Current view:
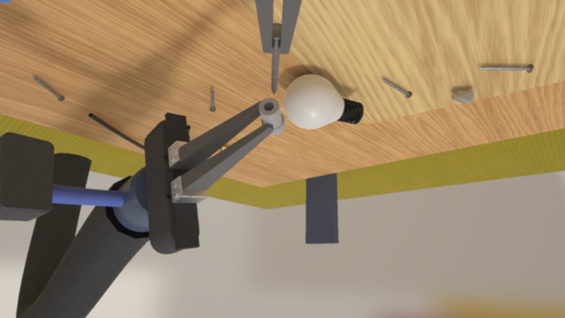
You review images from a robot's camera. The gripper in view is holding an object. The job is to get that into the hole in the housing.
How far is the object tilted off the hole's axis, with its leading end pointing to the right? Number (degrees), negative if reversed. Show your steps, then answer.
Leading end at (274, 94)
50 mm back along its center line: (276, 31)
If it were straight, that would be at (259, 35)
The difference has a component of 18.0 px to the right
At about 2.31 px/mm, that's 18.0 / 2.31 = 7.8 mm
Its rear end leans asin(7.8 / 50) = 9° that way, so its leading end points to the left
So: -9
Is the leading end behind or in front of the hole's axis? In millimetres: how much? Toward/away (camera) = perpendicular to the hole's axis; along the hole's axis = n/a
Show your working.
Leading end at (274, 94), hole at (268, 106)
Gap along the axis ≈ 2.8 mm
Pushed straight in, it lands at (274, 96)
Its miss has a component of 7.9 px away from the viewer
Scale that way ≈ 1.51 px/mm
Offset = 7.9 / 1.51 = 5.2 mm
So: behind, 5.2 mm
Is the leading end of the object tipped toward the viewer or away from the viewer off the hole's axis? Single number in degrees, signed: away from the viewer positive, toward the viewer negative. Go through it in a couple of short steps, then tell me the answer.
If it were straight, the object would be seen about 31° from end-on
It's seen about 32° from end-on
Its rear end leans 32 - 31 = 1° away from the viewer, so its leading end points toward the viewer
So: -1
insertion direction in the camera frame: [0.10, 0.32, 0.94]
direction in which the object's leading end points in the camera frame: [-0.05, 0.35, 0.93]
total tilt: 9 degrees
